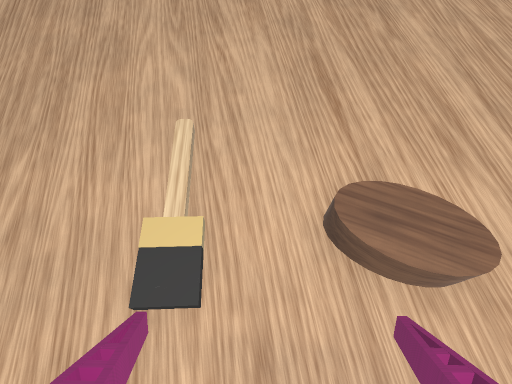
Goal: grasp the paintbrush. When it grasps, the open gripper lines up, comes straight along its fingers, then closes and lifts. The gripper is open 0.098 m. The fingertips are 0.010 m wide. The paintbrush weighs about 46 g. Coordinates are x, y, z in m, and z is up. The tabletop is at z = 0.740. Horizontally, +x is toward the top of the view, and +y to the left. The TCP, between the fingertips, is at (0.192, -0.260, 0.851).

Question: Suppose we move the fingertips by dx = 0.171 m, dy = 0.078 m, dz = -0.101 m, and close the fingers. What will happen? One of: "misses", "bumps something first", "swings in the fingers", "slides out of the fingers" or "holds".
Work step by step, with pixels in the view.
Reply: Open fingertips: (130, 143) and (230, 146)
Their height above the table: 0.010 m
Way in: clear.
The fingers overlap it by 0.007 m from their tips.
Width at the pads: 0.018 m
Once gripped, the pads press on it about 5° from head-on.
Weight: about 46 g
Center of mass: (175, 219)
The pads can hold that.
Answer: holds
